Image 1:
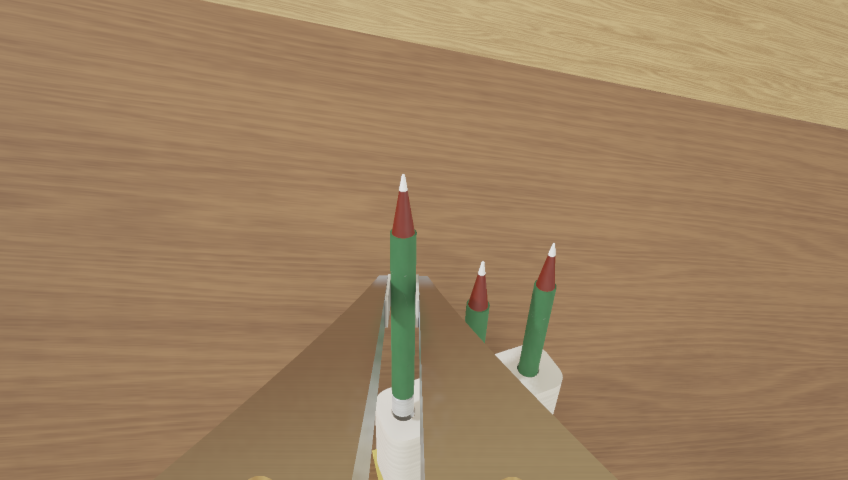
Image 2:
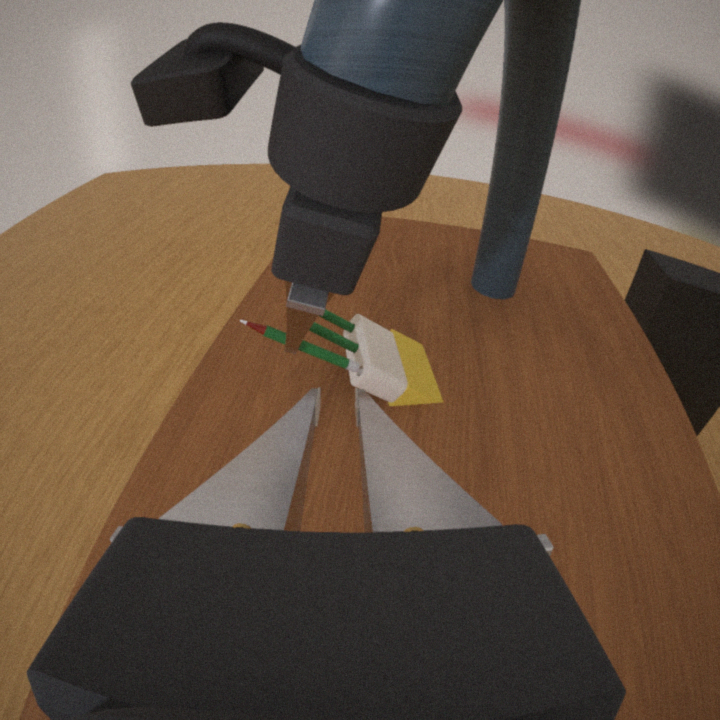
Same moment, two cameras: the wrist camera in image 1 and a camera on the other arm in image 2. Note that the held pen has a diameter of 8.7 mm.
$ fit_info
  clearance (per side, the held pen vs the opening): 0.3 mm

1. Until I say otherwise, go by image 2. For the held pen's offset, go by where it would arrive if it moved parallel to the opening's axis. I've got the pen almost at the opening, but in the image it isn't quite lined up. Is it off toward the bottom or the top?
top
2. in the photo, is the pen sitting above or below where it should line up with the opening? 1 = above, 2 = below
1
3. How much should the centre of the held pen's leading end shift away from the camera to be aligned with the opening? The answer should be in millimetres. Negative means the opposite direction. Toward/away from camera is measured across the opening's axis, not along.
+3
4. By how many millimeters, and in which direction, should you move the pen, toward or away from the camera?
3 mm away from the camera
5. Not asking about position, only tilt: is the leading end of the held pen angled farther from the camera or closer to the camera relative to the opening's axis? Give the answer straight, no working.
closer
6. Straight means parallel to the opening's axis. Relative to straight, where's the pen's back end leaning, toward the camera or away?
It's leaning away from the camera.
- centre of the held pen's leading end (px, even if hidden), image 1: [402, 409]
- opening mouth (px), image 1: [403, 410]
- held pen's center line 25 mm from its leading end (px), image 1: [403, 363]
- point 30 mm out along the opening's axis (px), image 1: [403, 361]
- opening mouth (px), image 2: [359, 371]
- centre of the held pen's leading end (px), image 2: [357, 368]
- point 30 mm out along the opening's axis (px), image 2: [329, 356]
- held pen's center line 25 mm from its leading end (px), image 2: [330, 357]
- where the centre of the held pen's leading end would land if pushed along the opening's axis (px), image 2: [361, 370]
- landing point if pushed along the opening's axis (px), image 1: [402, 416]
